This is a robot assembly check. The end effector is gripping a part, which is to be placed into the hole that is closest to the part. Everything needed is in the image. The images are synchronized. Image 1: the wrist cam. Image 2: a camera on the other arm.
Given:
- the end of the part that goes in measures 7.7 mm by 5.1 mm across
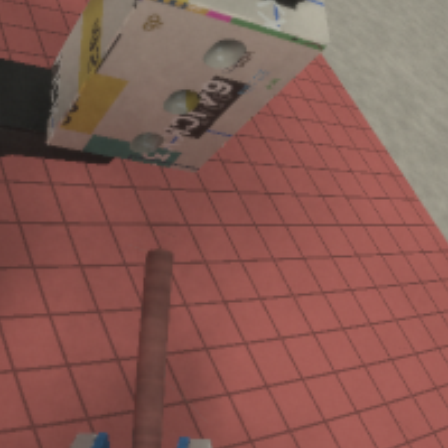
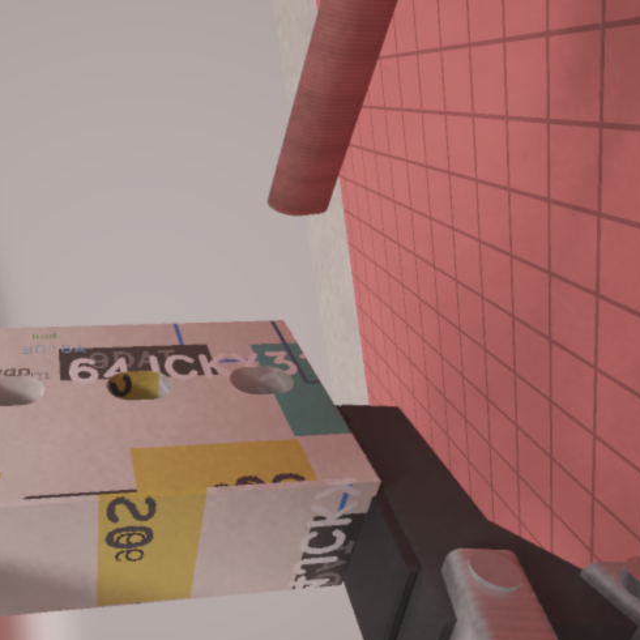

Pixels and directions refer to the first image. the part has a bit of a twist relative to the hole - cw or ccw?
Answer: ccw

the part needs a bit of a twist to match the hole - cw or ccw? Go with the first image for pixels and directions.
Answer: cw

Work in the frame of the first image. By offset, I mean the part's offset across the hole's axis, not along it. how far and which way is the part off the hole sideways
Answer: 2.1 mm right

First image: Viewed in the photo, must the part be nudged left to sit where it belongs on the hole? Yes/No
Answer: Yes

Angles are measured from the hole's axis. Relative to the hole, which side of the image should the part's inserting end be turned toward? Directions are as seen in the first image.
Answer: Left

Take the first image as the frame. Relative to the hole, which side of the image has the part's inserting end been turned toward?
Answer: Right

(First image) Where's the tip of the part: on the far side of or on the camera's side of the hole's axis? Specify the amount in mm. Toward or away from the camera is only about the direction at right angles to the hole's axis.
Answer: 2.4 mm to the far side

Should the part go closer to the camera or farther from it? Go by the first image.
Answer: Closer
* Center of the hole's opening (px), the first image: (146, 143)
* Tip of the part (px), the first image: (159, 256)
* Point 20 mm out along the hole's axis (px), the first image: (148, 233)
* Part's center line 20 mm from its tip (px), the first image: (151, 356)
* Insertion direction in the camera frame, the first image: [-0.11, -0.89, 0.44]
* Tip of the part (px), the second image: (297, 204)
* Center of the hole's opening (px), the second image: (261, 380)
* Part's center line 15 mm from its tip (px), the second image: (337, 73)
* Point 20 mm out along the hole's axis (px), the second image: (288, 245)
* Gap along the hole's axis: 23.9 mm
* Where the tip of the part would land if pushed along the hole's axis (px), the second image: (264, 367)
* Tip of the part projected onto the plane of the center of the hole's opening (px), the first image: (156, 148)

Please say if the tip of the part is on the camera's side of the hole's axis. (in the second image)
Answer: No

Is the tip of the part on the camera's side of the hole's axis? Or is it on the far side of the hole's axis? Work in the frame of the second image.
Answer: Far side
